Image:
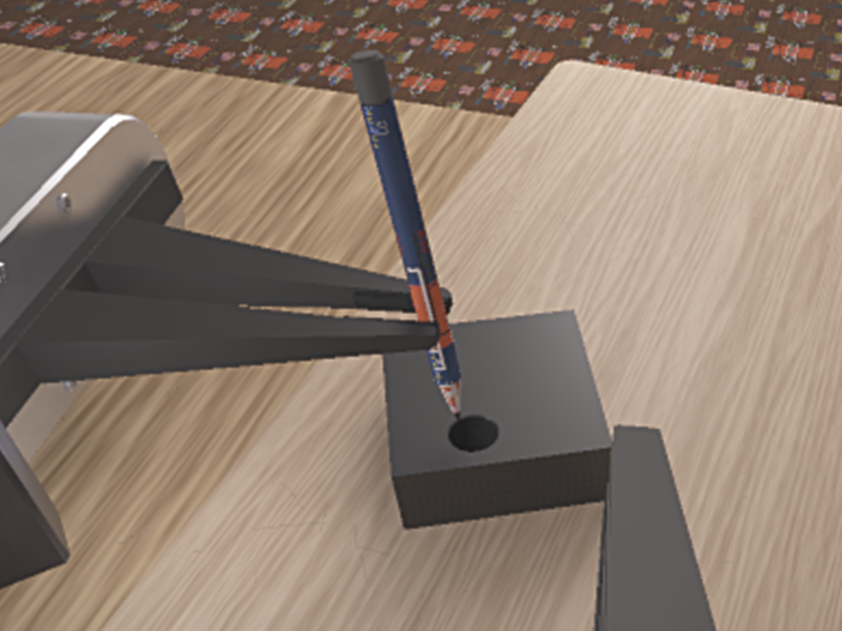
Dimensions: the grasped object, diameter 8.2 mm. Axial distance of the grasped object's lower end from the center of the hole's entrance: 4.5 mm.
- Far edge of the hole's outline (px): (470, 415)
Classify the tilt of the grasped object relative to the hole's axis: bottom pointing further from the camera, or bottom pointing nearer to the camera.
Nearer
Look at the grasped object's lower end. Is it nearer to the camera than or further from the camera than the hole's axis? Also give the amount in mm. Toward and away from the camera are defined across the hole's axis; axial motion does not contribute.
Further, 1.4 mm
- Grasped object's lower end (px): (459, 421)
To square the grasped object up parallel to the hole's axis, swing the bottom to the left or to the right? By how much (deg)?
Left, 5 degrees
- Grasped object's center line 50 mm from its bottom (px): (420, 272)
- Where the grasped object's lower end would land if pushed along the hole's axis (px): (460, 431)
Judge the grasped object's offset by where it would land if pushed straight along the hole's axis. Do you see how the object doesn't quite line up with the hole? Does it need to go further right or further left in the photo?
It needs to go further right.
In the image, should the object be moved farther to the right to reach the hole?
Yes
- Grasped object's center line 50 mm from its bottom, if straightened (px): (440, 288)
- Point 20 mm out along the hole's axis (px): (467, 385)
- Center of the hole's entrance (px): (473, 433)
